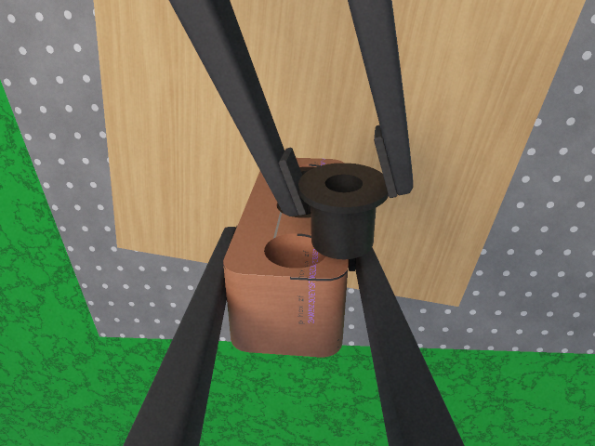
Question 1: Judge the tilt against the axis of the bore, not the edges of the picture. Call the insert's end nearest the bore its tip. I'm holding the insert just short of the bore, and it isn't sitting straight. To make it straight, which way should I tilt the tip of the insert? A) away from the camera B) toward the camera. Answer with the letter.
B
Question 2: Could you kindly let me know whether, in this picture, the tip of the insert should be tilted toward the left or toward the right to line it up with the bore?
The tip should be tilted toward the left.
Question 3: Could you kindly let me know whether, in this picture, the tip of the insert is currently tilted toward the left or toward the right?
The tip is tilted toward the right.
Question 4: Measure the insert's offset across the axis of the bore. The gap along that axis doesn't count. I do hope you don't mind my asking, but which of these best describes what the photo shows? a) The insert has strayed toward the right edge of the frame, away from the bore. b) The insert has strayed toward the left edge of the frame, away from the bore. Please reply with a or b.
a
